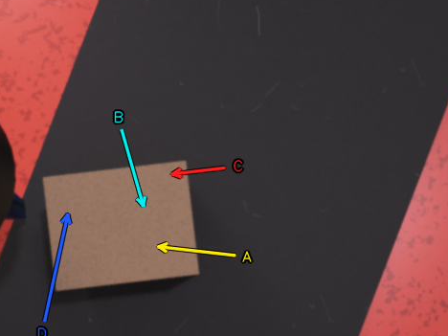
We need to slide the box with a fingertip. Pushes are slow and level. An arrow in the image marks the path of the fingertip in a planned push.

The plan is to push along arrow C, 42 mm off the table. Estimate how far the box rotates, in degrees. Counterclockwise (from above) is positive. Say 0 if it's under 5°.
9
